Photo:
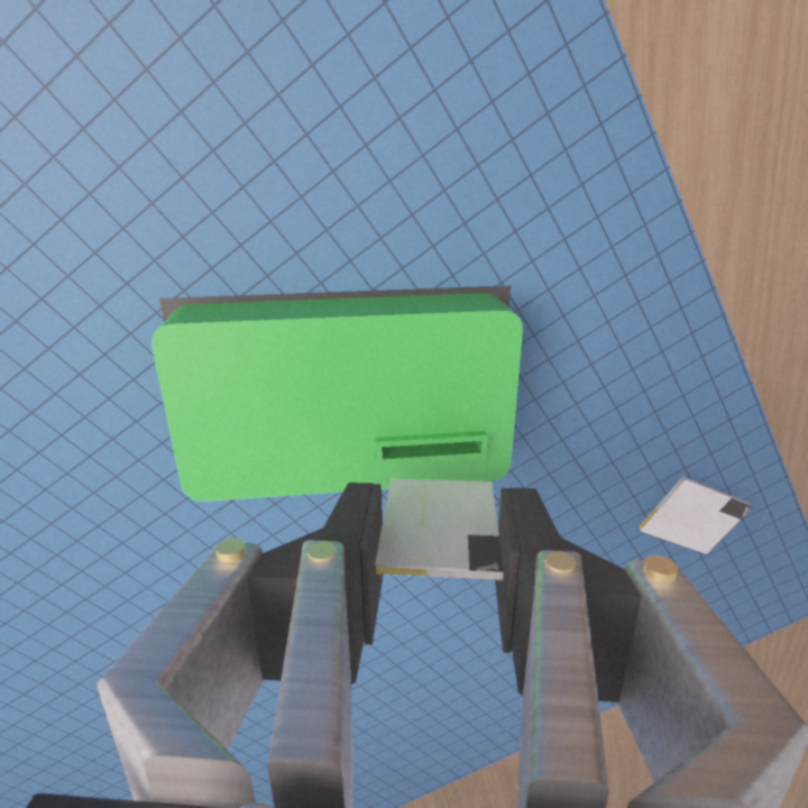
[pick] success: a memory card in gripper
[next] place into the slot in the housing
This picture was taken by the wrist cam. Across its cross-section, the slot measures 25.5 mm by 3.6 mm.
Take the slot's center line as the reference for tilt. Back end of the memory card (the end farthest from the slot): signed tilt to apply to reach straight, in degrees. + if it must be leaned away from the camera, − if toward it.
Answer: 5°
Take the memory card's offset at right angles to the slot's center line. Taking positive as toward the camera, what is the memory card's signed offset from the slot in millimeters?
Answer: -4 mm
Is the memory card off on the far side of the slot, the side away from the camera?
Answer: Yes
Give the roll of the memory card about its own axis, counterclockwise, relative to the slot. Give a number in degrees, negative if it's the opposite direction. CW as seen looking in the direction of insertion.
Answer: 0
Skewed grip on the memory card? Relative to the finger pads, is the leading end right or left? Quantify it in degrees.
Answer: 0°
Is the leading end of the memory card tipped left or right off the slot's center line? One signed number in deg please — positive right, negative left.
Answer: 10
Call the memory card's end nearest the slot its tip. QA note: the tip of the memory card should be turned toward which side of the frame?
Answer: Left
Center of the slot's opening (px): (432, 450)
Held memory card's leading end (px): (440, 483)
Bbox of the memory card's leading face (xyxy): [390, 478, 491, 489]
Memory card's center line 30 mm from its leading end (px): (438, 566)
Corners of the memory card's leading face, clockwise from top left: (390, 478), (491, 481), (491, 489), (391, 485)
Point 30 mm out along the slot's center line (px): (456, 521)
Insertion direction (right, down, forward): [-0.11, -0.42, 0.90]
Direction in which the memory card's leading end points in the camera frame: [0.08, -0.40, 0.91]
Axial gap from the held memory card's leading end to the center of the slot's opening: 10 mm
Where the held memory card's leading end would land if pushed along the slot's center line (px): (433, 462)
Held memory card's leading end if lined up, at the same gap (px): (439, 470)
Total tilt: 11°
